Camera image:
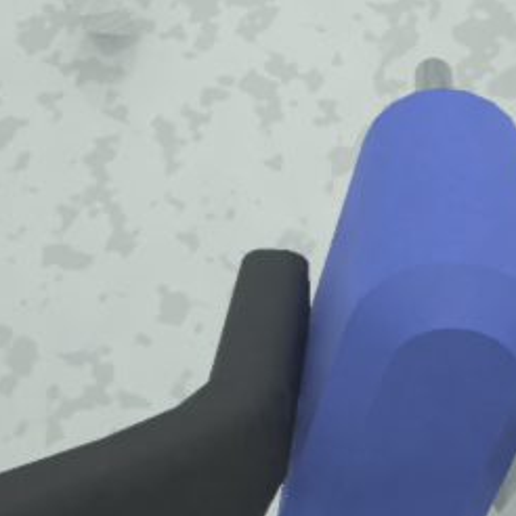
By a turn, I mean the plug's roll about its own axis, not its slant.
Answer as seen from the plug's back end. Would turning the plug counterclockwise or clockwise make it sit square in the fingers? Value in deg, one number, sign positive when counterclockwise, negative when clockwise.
15
